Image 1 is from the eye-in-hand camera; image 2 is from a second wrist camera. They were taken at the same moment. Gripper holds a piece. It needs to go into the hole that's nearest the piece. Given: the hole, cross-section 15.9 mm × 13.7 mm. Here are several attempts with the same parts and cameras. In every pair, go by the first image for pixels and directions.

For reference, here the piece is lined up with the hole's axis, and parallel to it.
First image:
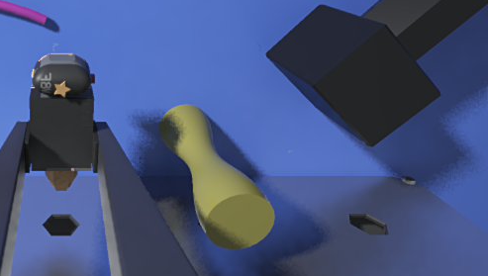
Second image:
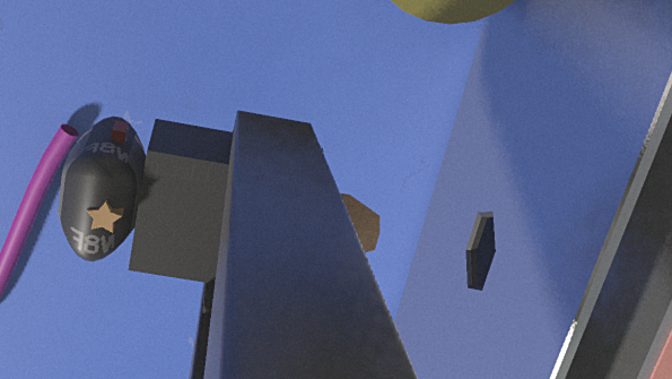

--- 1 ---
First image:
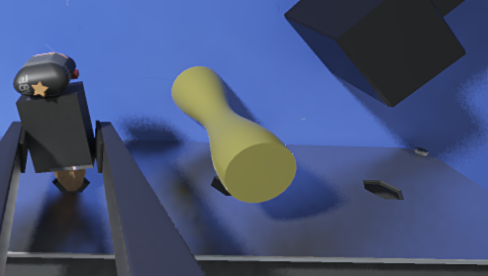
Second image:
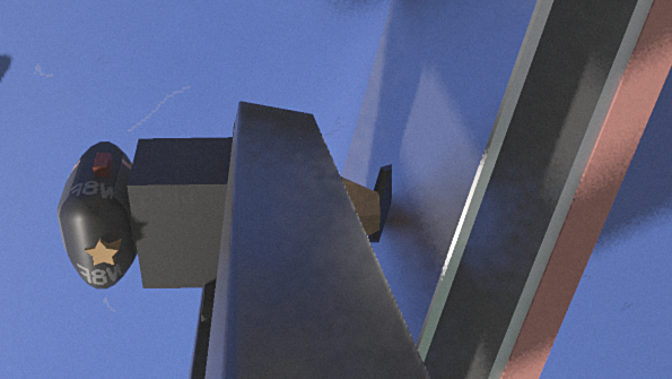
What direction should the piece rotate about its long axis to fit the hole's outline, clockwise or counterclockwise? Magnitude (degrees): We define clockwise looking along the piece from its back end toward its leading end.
counterclockwise, 11.0 deg
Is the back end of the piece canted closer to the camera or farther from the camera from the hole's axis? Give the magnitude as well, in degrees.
farther, 2.5 deg
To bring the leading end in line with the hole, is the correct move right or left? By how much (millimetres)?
left, 1.0 mm
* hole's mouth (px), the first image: (71, 182)
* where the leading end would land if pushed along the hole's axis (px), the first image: (73, 188)
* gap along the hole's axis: 1.1 mm

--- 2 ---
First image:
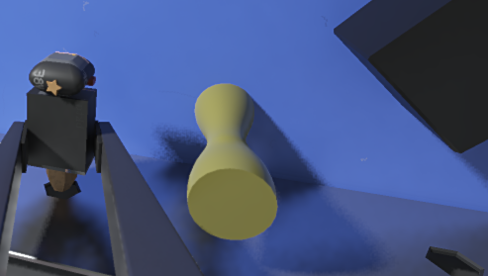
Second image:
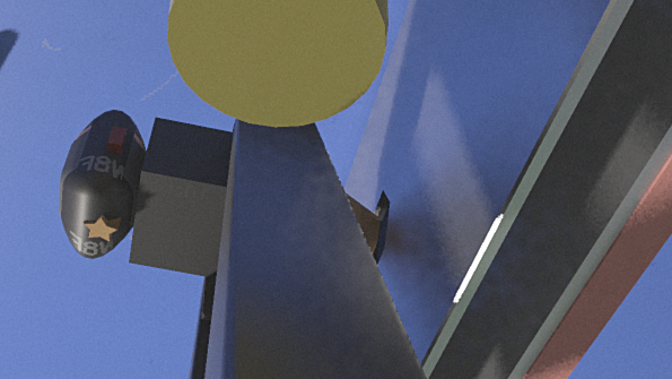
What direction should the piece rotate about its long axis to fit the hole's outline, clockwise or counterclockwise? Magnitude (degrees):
0.0 deg
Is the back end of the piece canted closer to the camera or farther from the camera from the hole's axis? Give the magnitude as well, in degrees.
farther, 0.2 deg
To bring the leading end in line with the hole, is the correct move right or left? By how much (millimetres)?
right, 0.6 mm
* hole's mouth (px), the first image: (62, 188)
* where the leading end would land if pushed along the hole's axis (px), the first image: (61, 187)
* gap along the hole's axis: 0.3 mm

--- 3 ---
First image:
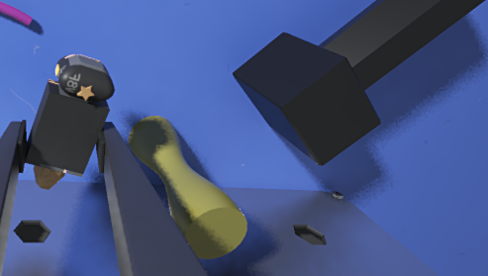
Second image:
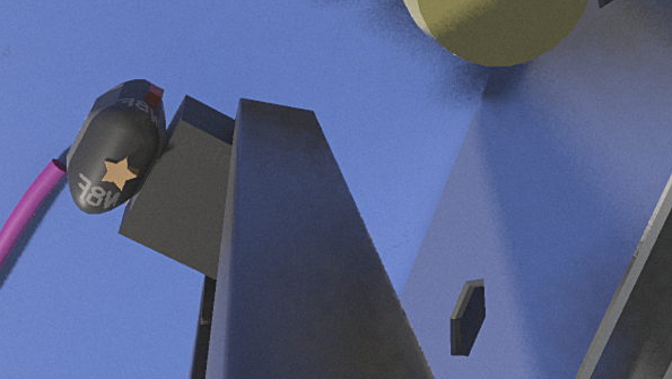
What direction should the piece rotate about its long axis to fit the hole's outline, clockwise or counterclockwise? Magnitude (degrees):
counterclockwise, 4.1 deg
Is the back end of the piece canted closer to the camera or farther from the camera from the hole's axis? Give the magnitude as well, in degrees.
farther, 0.8 deg
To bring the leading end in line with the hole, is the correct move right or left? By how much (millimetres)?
left, 2.3 mm
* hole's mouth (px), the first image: (32, 231)
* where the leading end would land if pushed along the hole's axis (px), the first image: (38, 226)
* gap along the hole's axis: 23.1 mm
